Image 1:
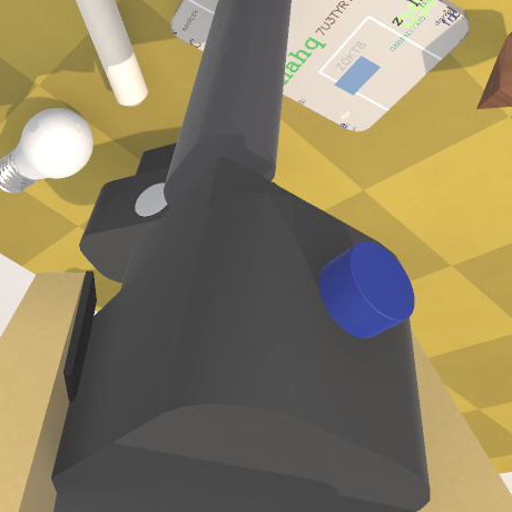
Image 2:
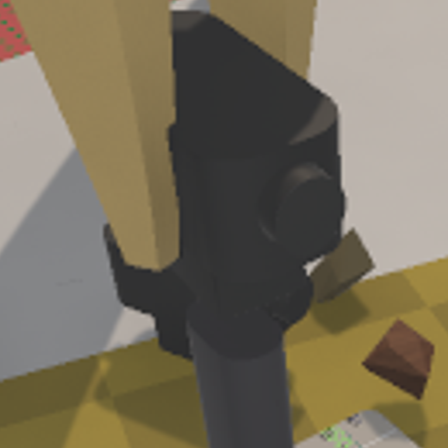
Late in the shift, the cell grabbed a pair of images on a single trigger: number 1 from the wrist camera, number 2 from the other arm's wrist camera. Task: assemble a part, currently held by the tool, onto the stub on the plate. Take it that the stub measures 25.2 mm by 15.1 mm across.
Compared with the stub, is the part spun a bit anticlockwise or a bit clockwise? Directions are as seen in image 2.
clockwise
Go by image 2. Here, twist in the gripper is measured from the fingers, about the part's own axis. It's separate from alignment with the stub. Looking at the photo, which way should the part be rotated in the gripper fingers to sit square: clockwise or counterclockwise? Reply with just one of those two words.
counterclockwise
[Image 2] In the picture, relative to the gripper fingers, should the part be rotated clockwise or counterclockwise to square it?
It should be rotated counterclockwise.
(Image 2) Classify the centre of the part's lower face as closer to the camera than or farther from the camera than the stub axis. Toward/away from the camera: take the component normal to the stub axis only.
farther
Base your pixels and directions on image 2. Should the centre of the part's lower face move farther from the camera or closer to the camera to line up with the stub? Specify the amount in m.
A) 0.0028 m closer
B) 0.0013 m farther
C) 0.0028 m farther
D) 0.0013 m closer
A
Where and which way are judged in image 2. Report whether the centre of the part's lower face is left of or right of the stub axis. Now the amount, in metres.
right, 0.0009 m
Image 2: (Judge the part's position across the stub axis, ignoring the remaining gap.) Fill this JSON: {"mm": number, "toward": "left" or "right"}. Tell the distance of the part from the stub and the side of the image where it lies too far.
{"mm": 0.9, "toward": "right"}
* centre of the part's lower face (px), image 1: (224, 232)
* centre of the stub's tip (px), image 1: (217, 182)
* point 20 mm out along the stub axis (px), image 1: (198, 279)
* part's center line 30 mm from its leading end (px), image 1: (191, 429)
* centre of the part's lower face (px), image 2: (230, 268)
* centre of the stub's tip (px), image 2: (233, 324)
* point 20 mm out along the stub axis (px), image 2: (221, 239)
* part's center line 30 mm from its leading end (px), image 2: (210, 123)
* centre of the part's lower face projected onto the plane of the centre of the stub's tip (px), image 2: (236, 315)
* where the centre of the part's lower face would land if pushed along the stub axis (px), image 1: (233, 181)
